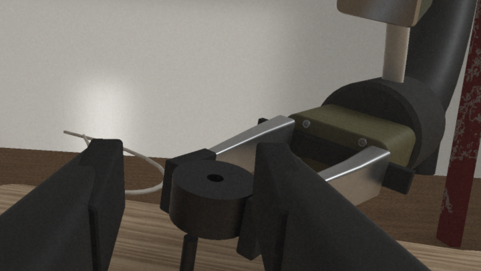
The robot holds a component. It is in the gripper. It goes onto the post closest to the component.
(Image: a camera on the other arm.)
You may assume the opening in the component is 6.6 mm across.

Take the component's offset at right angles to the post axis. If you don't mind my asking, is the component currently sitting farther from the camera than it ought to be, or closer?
closer
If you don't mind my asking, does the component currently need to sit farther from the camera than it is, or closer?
farther
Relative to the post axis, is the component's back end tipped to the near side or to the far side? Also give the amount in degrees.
Near side, 1°
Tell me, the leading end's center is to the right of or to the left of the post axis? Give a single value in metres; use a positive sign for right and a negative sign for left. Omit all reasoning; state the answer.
0.0065
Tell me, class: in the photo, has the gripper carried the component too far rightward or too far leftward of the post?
It has carried it too far rightward.
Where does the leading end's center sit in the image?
(210, 216)
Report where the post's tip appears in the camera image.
(191, 237)
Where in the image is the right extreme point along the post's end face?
(198, 238)
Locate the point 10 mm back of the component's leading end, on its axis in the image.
(213, 194)
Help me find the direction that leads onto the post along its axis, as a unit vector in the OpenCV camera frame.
[-0.12, 0.92, 0.37]
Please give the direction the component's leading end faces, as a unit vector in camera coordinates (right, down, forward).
[-0.10, 0.92, 0.39]
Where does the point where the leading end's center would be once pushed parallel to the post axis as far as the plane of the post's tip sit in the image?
(205, 246)
